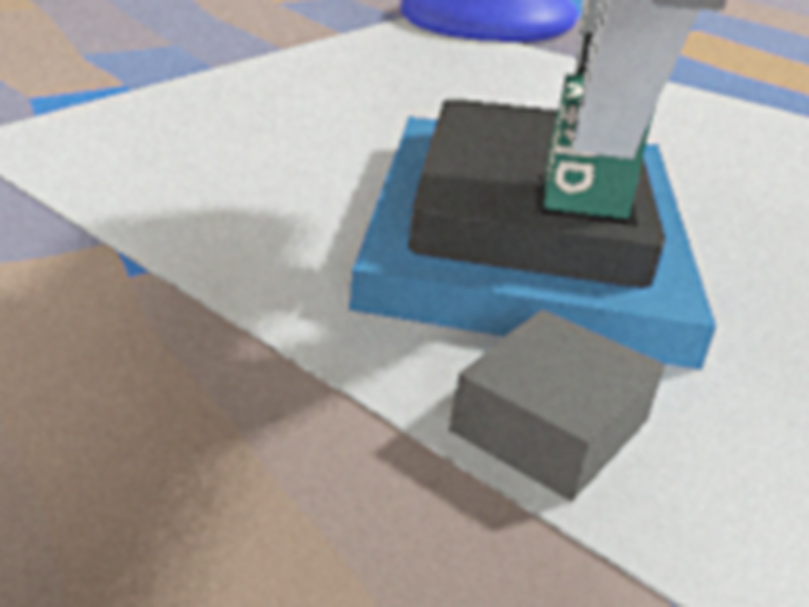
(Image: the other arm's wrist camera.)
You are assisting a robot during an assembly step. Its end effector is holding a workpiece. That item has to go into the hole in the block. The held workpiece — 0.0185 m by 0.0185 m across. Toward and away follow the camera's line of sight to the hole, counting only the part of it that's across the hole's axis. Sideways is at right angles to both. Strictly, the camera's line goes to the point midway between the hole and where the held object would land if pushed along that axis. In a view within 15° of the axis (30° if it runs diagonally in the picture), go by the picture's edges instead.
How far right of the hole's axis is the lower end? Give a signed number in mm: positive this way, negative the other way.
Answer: 0

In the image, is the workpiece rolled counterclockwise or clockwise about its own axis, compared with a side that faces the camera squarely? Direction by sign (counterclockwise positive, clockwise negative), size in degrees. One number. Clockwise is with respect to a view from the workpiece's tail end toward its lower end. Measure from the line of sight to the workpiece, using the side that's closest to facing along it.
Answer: +7.3
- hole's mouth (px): [584, 199]
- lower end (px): [583, 198]
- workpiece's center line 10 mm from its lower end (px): [592, 160]
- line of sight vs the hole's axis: 65.9°

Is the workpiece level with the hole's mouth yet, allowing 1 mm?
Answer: yes
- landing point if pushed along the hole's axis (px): [583, 199]
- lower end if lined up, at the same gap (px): [584, 198]
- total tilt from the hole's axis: 0.4°
